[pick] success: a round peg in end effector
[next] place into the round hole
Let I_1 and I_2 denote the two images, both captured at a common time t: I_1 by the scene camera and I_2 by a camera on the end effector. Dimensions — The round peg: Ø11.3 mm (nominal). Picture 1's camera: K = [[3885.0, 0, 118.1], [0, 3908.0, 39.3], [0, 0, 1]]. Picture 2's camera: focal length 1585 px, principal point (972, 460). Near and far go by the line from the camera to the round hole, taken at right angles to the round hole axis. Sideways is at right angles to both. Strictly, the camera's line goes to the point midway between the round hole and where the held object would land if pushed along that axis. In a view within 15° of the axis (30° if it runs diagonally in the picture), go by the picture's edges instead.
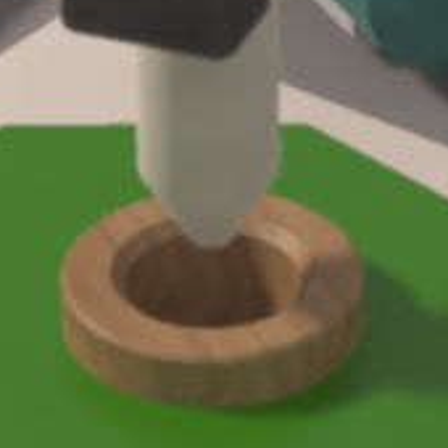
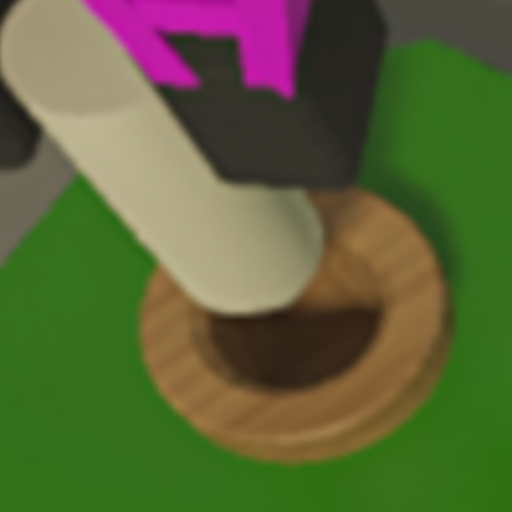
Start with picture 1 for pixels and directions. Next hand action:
It's lined up and straight, so slide it straight in.
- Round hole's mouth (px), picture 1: (212, 269)
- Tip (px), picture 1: (211, 236)
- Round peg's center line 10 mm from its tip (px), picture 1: (208, 130)
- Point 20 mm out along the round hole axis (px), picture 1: (206, 57)
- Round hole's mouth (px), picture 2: (291, 305)
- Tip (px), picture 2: (278, 287)
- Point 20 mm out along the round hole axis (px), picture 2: (199, 180)
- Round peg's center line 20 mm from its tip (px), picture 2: (181, 155)
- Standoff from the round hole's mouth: 3.3 mm
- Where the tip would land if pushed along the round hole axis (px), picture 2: (291, 305)
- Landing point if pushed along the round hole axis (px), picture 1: (212, 269)
